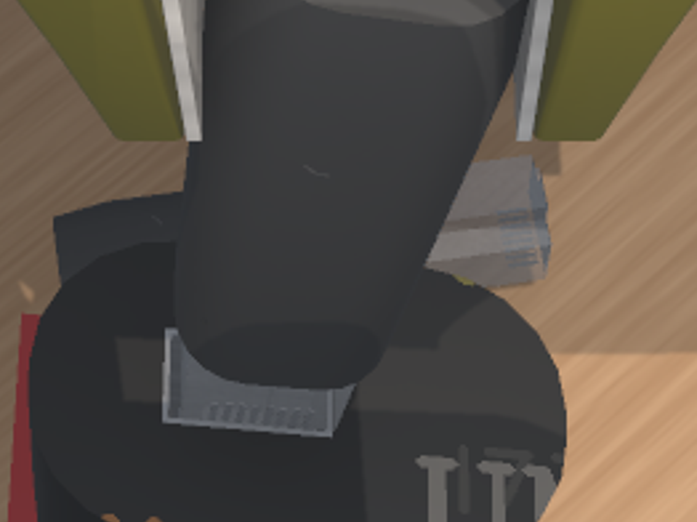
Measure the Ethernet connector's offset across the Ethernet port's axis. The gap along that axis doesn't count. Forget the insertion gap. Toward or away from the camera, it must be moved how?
Away from the camera

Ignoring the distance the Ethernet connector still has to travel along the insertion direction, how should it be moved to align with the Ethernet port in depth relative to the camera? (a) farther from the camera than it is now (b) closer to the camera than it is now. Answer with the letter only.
a

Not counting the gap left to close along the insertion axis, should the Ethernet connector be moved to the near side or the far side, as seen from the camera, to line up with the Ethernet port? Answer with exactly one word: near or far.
far

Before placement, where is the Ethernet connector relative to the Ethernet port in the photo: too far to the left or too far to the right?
It's too far to the right.

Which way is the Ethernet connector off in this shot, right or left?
It's off to the right.

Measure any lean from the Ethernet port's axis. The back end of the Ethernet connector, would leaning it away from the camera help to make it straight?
Yes

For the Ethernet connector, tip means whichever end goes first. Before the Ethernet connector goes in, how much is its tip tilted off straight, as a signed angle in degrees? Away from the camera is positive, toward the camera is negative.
+6°
